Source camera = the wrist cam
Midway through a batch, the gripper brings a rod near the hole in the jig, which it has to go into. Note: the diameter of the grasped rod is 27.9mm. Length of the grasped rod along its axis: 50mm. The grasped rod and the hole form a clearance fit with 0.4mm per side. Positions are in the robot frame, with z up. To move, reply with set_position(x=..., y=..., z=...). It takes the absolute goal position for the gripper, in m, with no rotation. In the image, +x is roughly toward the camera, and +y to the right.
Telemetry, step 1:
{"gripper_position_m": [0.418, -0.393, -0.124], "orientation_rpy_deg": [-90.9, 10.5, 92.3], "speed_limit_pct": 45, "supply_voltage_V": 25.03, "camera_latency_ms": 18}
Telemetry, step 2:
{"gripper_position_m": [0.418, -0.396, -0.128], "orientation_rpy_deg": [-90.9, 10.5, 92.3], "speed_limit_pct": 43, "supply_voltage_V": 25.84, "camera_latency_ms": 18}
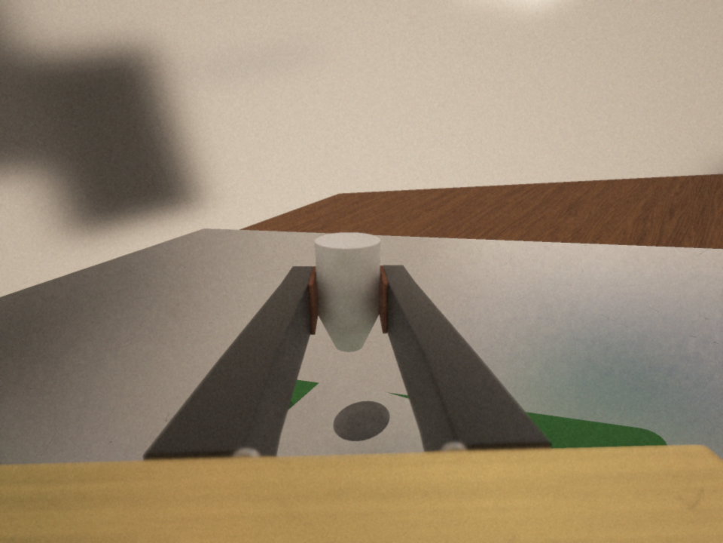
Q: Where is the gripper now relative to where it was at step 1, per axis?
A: [0.000, -0.003, -0.004]
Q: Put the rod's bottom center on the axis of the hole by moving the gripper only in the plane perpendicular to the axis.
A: set_position(x=0.419, y=-0.398, z=-0.128)
